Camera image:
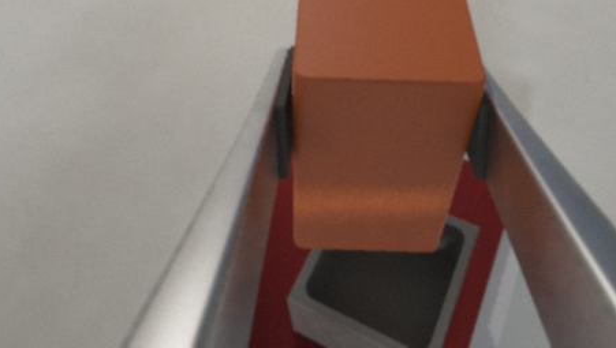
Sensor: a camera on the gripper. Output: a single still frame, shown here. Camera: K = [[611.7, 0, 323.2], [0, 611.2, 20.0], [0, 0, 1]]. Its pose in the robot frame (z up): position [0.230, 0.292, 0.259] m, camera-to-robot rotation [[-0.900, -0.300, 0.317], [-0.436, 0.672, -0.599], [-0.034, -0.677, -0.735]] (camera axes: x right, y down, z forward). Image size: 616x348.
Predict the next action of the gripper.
Tilt the held piece's top 2.7° to the left and 6.8° nearer to the camera, pivoting on its tip. Turn it 24.7° clockwise, as seen from its top. Shift the held piece 7.7 mm to the right and 5.9 mm nearer to the camera. Then slide it straight in.
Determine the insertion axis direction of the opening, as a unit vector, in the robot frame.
[0.00, 0.00, -1.00]
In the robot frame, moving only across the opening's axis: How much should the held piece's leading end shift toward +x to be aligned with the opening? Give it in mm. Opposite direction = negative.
-9.2
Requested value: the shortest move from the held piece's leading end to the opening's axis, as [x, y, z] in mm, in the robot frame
[-9.2, 3.2, 0.0]
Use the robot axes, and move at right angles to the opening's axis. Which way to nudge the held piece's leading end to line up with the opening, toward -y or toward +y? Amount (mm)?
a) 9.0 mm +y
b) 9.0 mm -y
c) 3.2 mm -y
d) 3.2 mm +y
d
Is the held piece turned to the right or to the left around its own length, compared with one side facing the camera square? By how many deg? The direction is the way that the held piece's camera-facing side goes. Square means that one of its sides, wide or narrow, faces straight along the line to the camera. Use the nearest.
7.7° right
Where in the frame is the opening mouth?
(386, 261)
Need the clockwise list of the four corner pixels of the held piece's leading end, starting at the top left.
(302, 134), (422, 138), (436, 251), (296, 246)
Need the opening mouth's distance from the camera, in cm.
19.5 cm
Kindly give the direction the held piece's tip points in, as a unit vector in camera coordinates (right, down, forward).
[-0.03, 0.76, 0.66]
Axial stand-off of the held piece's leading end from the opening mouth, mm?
32.5 mm
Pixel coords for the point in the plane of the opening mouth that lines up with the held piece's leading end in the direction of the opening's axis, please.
(362, 239)
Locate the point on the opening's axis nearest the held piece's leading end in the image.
(392, 212)
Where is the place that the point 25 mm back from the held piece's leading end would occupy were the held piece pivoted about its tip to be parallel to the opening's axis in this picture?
(365, 137)
